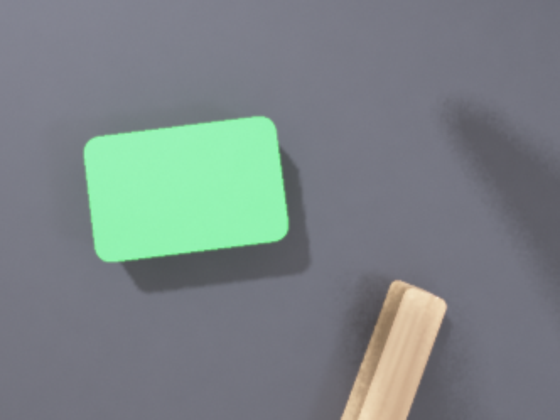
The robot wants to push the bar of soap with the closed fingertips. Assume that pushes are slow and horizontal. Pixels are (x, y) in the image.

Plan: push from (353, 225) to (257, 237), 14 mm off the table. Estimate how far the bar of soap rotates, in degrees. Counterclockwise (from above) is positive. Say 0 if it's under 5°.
-10
